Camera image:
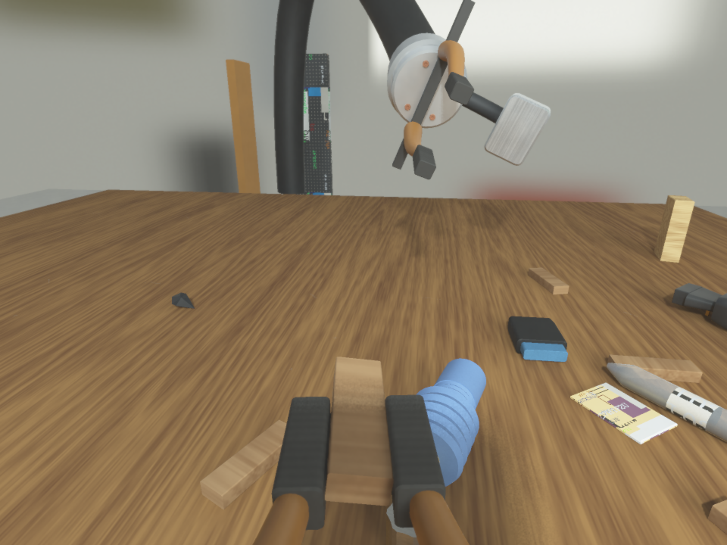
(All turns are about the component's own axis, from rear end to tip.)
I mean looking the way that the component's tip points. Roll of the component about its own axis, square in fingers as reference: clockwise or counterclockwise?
Clockwise
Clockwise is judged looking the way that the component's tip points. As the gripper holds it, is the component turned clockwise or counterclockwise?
Clockwise
